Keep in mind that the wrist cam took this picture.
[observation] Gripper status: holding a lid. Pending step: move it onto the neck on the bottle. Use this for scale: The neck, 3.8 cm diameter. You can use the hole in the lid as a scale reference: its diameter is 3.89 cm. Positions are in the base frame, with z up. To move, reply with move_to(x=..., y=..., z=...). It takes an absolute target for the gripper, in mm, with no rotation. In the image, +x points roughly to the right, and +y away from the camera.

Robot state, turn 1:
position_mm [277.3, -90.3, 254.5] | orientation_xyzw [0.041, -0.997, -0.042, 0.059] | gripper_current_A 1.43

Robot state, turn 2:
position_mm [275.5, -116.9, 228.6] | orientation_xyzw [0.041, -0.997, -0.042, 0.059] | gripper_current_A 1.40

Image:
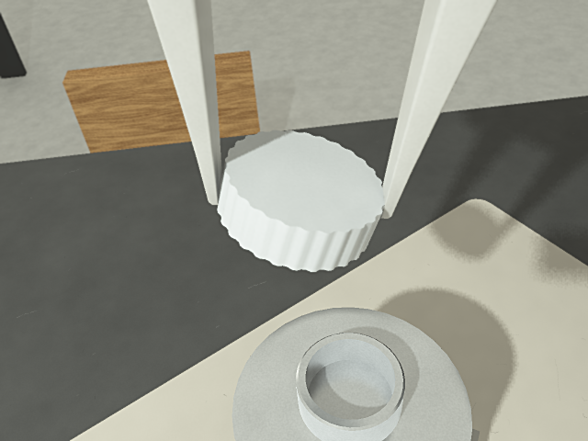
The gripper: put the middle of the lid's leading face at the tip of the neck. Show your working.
Now at [275.5, -116.9, 228.6]
Move by [16.1, -7.2, -69.6]
x: 275.5 + 16.1 = 291.6
y: -116.9 - 7.2 = -124.1
z: 228.6 - 69.6 = 159.0
So: move_to(x=291.6, y=-124.1, z=159.0)
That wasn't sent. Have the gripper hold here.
move_to(x=275.5, y=-116.9, z=228.6)
